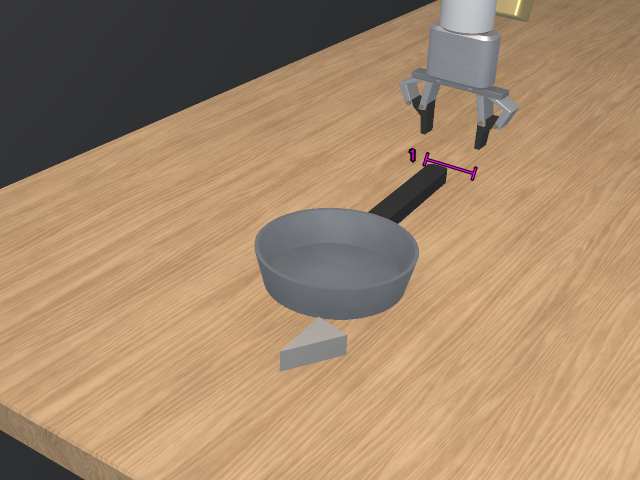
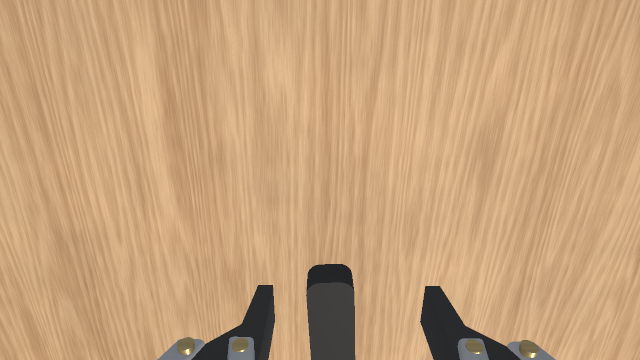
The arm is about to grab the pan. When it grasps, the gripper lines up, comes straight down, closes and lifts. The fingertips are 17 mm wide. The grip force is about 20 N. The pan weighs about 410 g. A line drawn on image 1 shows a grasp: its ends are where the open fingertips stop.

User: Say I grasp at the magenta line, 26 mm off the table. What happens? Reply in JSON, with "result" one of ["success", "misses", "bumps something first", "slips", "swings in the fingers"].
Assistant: {"result": "misses"}
